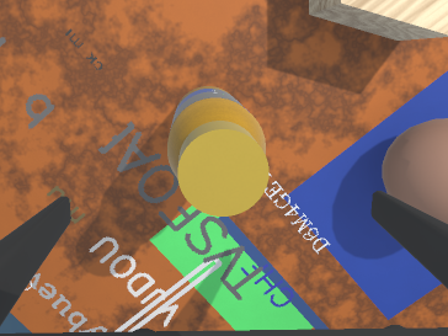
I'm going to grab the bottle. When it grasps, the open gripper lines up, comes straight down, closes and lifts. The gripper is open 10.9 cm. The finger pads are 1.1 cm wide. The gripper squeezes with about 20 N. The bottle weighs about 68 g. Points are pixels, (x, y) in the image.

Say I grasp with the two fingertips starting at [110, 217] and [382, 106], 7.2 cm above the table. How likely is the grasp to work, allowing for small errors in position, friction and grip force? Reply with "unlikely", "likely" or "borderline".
borderline
